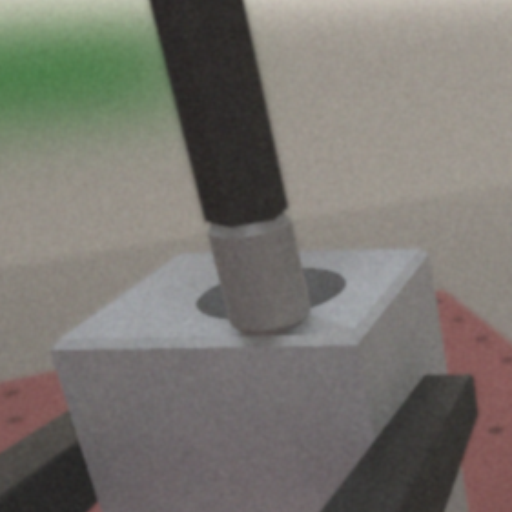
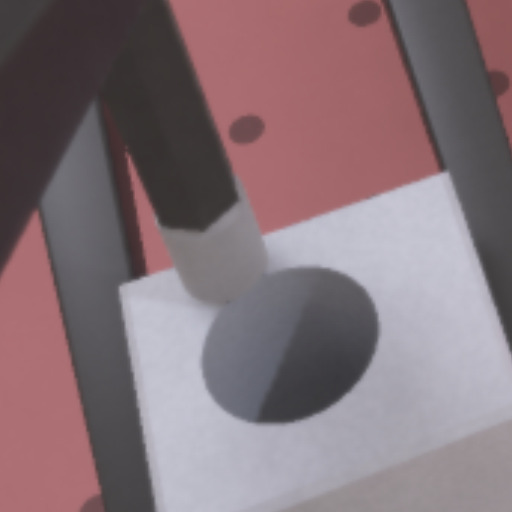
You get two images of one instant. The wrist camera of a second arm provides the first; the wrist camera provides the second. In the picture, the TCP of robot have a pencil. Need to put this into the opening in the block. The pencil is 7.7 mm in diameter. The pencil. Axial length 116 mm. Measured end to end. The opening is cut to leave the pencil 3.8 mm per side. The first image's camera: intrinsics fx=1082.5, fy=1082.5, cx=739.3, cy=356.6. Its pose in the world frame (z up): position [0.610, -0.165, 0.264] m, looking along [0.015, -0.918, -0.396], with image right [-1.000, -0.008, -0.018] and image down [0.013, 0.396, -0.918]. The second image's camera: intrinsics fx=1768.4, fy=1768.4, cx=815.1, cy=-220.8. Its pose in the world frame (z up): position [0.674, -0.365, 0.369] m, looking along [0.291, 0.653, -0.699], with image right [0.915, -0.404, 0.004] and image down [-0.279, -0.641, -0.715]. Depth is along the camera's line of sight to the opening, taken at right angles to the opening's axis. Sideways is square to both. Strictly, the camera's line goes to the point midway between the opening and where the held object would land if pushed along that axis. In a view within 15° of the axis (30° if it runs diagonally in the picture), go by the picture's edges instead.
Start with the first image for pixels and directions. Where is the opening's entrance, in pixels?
(272, 292)
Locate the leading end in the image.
(273, 324)
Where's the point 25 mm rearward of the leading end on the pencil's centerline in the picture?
(214, 73)
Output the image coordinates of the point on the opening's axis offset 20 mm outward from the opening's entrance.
(232, 108)
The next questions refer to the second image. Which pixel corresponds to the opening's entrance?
(290, 342)
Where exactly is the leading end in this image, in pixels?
(227, 271)
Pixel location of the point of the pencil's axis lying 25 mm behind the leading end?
(157, 100)
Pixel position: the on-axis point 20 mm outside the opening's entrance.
(239, 212)
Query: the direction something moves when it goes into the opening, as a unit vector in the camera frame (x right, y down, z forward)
[0.01, 0.74, 0.68]
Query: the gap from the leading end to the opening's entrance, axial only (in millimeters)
0.2 mm
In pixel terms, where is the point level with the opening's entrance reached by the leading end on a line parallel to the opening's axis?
(227, 272)
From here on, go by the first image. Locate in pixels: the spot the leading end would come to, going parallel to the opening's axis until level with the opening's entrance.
(273, 326)
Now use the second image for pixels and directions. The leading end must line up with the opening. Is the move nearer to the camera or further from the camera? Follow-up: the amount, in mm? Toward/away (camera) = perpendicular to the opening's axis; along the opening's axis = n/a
nearer, 9.8 mm
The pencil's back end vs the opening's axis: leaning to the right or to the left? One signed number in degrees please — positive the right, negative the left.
+0.5
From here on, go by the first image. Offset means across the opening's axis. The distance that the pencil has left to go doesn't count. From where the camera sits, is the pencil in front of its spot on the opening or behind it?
in front
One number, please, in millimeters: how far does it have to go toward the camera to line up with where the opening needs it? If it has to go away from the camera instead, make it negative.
-10.1 mm
